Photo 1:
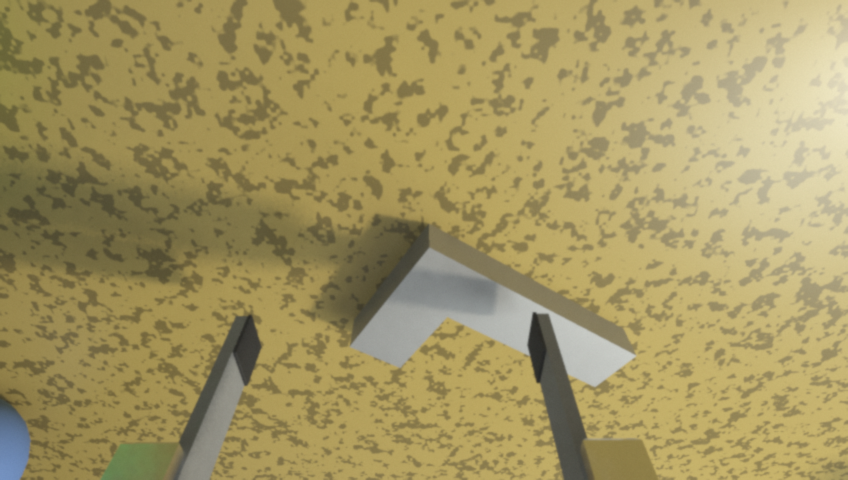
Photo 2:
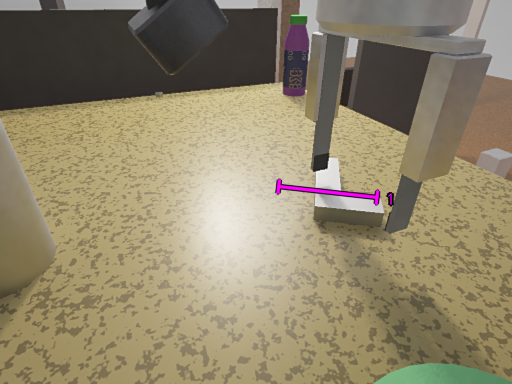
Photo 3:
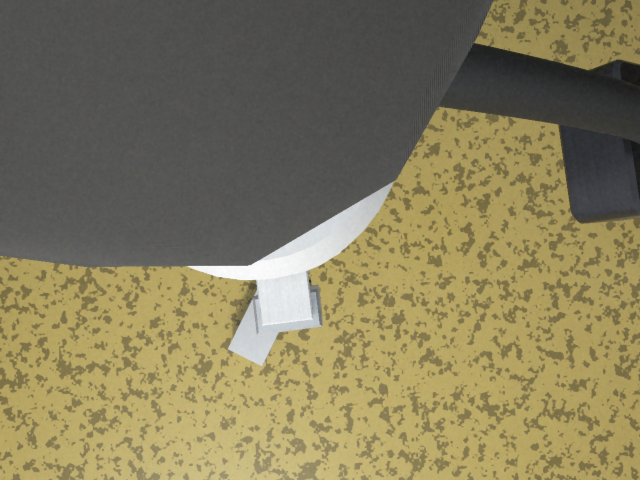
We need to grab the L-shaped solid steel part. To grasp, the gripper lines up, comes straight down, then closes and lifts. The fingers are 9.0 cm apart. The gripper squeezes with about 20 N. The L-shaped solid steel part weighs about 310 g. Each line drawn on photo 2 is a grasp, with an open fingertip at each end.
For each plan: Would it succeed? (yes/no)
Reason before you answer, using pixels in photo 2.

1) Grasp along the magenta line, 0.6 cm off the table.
Open fingertips: [278, 186] and [376, 197]
Way in: clear.
The fingers overlap it by 0.9 cm from their tips.
Width at the pads: 2.2 cm
Once gripped, the pads press on it head-on.
Weight: about 310 g
Center of mass: [334, 191], 0.6 cm horizontally from the middle of where it's gripped
The pads can hold that.
Answer: yes
